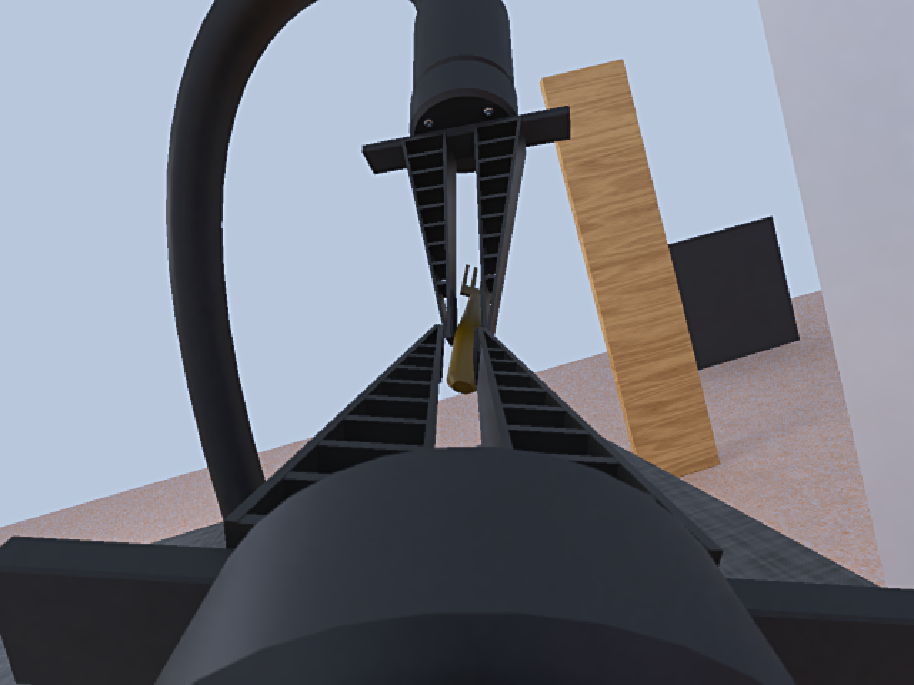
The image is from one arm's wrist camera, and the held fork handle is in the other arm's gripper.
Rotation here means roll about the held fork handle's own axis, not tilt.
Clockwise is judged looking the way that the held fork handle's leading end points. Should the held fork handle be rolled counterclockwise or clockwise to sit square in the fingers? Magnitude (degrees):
clockwise, 26°

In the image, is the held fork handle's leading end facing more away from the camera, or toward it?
toward

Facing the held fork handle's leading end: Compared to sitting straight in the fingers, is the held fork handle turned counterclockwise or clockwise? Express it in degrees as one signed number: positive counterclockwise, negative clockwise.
-26
